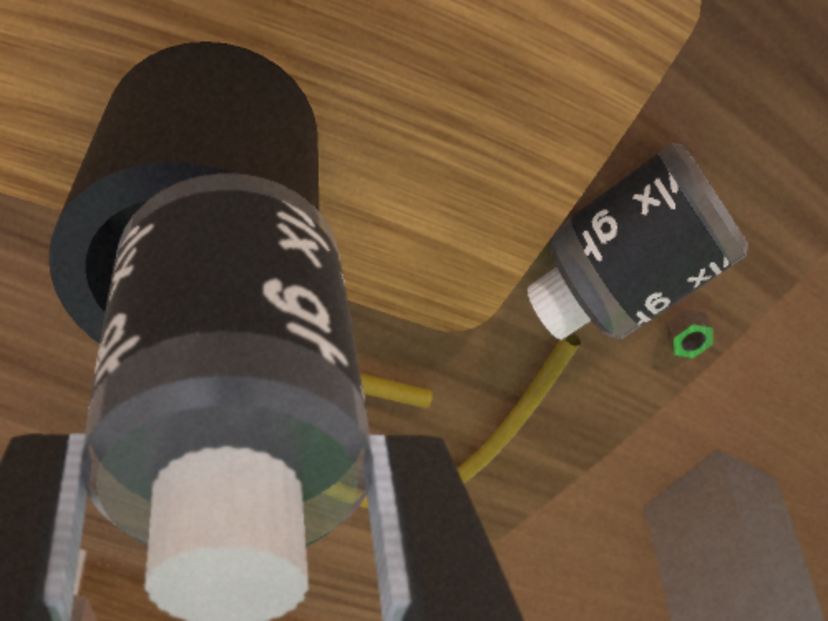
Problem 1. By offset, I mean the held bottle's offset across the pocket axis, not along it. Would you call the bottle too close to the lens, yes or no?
Yes
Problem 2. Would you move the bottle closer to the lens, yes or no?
No
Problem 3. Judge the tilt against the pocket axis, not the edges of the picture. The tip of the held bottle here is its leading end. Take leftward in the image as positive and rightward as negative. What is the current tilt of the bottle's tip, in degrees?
4.1°
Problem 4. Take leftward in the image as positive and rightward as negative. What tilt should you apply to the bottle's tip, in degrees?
-4.1°
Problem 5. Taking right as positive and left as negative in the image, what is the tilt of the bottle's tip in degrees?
-4.1°
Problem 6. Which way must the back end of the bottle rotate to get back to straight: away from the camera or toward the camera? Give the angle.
Away from the camera, 2.8°
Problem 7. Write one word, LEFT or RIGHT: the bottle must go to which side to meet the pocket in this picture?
LEFT
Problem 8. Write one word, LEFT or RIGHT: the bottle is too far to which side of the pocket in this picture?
RIGHT
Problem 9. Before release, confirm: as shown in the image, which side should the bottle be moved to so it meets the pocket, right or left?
Left
